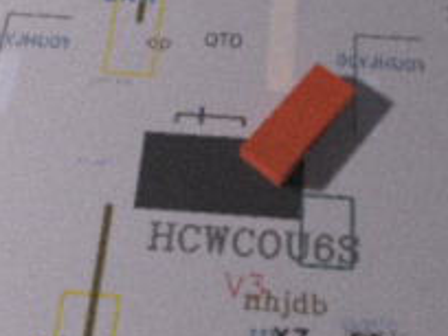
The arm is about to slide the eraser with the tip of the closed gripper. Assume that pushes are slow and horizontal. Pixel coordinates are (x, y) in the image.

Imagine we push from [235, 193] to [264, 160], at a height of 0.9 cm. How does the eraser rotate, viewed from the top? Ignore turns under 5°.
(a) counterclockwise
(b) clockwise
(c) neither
c
